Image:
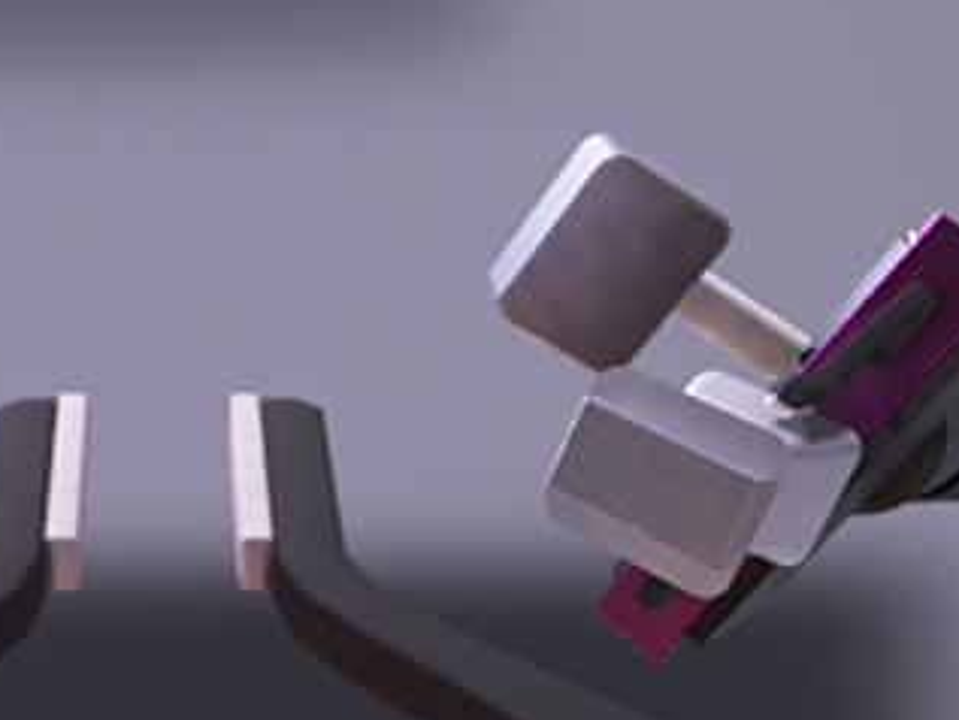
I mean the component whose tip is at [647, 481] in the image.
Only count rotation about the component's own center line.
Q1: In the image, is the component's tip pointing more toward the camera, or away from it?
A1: toward

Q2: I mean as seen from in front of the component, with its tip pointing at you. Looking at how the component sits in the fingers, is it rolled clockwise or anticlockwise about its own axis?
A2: anticlockwise
